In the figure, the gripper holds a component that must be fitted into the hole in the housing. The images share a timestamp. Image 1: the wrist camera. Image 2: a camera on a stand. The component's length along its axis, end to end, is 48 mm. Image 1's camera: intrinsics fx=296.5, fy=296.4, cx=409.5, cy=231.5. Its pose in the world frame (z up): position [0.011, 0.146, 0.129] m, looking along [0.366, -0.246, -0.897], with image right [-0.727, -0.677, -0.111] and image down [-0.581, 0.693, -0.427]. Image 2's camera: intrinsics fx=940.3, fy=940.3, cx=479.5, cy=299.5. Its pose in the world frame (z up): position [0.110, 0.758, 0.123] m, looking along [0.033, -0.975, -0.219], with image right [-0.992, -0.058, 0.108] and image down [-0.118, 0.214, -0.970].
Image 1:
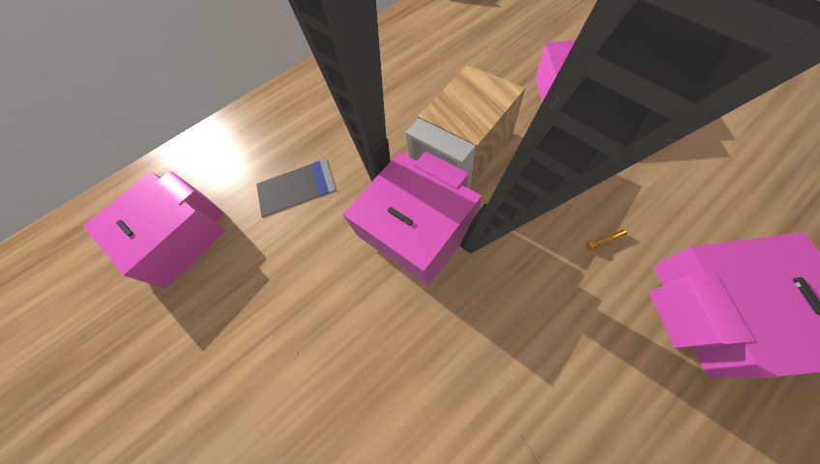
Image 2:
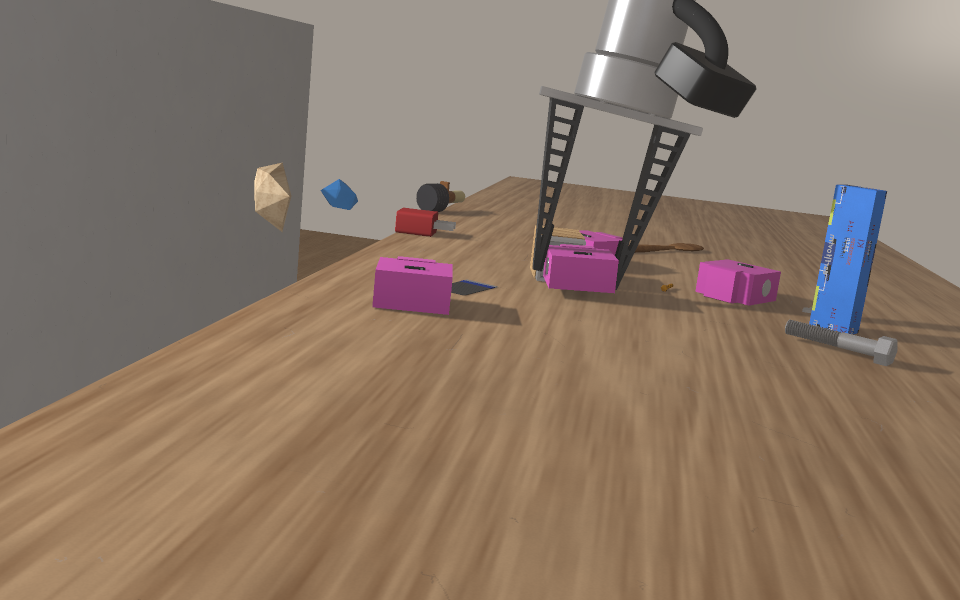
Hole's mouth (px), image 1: [433, 168]
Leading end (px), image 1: [447, 176]
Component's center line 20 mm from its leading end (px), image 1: [423, 206]
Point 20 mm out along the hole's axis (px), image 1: [409, 195]
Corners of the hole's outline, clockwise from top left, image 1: [410, 138], [456, 163], [455, 195], [415, 172]
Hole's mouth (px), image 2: [561, 261]
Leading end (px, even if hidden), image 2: [574, 260]
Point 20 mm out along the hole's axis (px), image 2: [564, 266]
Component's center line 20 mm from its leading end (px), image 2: [578, 266]
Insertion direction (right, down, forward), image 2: [-0.02, -0.22, 0.97]
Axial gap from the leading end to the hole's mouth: 1.5 mm
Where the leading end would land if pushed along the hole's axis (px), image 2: [574, 260]
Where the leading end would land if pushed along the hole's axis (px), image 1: [449, 174]

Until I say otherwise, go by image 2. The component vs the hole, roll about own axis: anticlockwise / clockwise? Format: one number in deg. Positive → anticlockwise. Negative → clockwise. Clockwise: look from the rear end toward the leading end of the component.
2

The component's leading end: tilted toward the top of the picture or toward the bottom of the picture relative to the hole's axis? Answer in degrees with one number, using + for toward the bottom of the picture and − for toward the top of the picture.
-1

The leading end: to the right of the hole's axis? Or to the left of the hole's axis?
Right

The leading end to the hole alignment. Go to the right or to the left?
Left

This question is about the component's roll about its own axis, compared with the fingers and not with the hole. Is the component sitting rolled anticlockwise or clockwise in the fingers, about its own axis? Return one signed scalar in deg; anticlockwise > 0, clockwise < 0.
9

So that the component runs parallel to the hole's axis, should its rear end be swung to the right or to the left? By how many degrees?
0°
